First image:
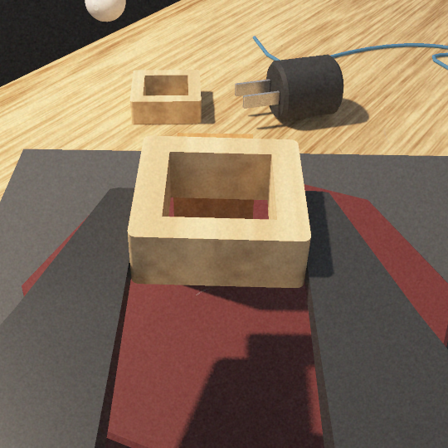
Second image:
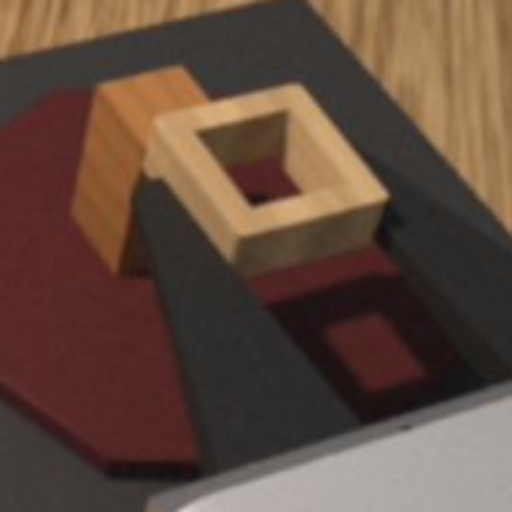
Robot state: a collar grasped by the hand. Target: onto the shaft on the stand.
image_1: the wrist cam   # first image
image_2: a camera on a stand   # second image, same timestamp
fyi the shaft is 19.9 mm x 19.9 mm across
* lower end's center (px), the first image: [218, 230]
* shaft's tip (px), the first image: [214, 153]
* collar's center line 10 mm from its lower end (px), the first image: [219, 192]
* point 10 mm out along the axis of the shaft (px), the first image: [214, 119]
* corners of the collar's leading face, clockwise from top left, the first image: [146, 180], [292, 184], [304, 289], [130, 284]
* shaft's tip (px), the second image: [163, 105]
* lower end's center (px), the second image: [255, 203]
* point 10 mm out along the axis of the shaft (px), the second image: [171, 67]
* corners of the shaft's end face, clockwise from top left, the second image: [96, 84], [181, 65], [230, 126], [144, 147]
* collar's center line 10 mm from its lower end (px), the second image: [267, 166]
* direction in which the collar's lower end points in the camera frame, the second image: [-0.17, 0.69, 0.70]
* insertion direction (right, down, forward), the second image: [-0.14, 0.71, 0.69]
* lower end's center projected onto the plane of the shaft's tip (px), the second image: [253, 211]
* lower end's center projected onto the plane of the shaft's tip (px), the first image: [218, 237]

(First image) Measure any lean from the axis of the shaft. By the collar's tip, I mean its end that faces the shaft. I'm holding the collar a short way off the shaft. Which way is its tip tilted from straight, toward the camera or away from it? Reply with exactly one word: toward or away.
away

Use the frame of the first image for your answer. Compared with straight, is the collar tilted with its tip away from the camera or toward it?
It's tilted with its tip away from the camera.

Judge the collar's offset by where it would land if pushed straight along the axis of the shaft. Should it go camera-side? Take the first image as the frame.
No.

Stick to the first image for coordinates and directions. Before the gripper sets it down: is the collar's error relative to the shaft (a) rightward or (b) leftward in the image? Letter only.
a

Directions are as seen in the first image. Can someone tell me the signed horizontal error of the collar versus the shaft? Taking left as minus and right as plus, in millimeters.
+1.2 mm

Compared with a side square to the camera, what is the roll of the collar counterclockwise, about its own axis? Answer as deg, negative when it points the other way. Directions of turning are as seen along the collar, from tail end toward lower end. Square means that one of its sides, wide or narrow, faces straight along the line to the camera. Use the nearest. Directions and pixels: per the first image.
1

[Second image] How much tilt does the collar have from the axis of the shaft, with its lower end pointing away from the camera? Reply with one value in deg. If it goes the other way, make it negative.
1
